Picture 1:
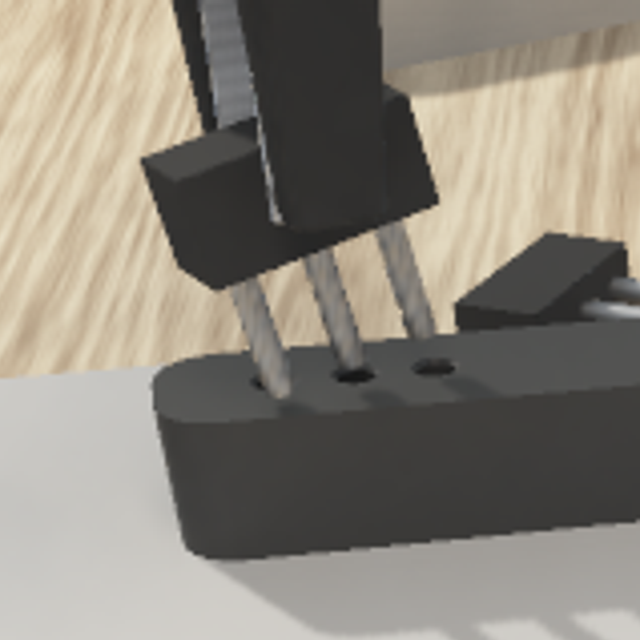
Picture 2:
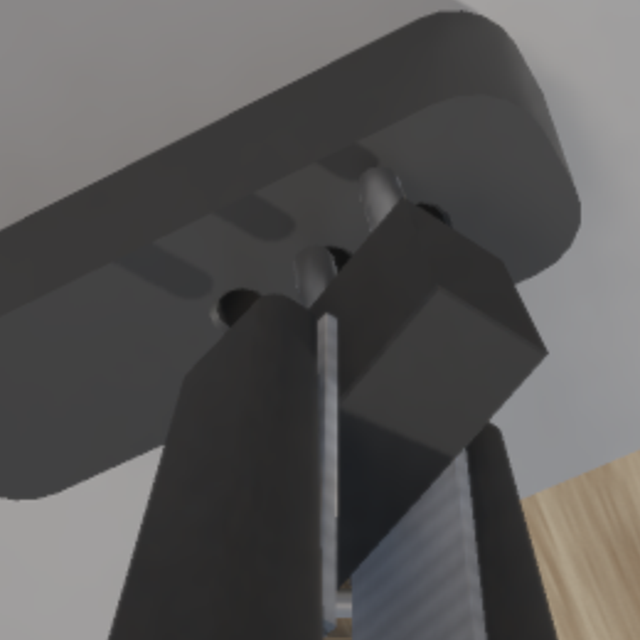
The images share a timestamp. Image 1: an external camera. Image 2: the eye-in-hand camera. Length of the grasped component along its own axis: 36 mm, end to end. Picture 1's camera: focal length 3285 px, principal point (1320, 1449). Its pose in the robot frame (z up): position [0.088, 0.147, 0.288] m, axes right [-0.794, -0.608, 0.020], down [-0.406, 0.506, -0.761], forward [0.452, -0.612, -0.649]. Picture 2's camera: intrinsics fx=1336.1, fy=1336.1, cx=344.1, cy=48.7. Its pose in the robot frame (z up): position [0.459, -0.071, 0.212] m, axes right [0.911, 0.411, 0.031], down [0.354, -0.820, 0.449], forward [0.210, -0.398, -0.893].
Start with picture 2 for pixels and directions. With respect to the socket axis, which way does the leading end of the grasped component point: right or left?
Left

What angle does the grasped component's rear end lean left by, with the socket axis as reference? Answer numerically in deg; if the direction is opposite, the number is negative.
-6.6

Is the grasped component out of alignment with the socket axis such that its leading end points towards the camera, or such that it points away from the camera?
Away

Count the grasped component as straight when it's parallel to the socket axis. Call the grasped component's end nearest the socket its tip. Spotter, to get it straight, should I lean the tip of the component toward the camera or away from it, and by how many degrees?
Toward the camera, 4.9°

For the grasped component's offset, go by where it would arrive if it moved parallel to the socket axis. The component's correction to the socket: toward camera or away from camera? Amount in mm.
Away from camera, 4 mm.

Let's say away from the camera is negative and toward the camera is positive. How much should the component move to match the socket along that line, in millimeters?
-4 mm

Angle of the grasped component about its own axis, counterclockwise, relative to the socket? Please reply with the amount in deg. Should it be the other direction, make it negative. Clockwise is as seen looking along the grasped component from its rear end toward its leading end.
22.7

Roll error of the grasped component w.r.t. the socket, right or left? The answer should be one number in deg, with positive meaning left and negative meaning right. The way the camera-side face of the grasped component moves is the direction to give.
22.7

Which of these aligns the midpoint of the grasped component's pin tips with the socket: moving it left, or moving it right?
Right

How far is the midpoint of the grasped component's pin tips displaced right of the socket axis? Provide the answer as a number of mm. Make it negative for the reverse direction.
-2

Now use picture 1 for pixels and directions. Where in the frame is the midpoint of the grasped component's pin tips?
(352, 361)

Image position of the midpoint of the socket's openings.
(355, 373)

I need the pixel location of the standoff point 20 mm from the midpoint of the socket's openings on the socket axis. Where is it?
(333, 243)

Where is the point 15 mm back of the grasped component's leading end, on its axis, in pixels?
(320, 266)

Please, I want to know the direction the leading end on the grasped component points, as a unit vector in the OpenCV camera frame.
[0.11, 0.72, 0.69]

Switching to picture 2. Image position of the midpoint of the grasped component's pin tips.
(313, 263)

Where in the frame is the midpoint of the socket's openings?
(329, 271)

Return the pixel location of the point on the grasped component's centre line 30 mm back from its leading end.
(353, 429)

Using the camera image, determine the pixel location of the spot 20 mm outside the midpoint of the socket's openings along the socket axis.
(333, 386)

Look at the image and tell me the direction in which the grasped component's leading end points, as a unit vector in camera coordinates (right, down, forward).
[-0.15, -0.37, 0.92]

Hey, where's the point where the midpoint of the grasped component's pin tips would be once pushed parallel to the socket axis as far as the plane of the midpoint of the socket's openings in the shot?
(313, 245)

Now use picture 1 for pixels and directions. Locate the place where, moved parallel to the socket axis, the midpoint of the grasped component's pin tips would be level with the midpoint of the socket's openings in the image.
(356, 384)
